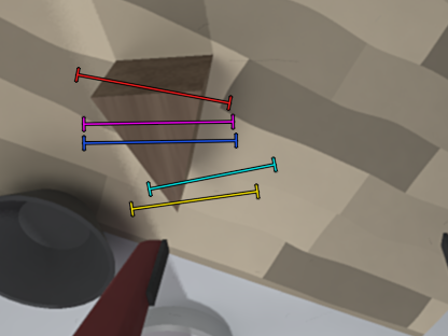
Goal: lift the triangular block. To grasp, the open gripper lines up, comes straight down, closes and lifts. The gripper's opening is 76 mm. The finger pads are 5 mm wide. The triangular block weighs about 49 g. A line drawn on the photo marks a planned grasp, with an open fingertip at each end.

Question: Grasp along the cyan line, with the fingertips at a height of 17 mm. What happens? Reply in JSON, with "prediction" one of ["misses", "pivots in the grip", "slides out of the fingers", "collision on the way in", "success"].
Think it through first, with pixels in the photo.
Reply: Open fingertips: [149, 189] and [274, 164]
Way in: clear.
The fingers overlap it by 27 mm from their tips.
Width at the pads: 1 mm
Once gripped, the pads press on it about 20° from head-on.
Weight: about 49 g
Center of mass: [166, 116], 45 mm horizontally from the middle of where it's gripped
The pads can hold that.
Answer: {"prediction": "success"}
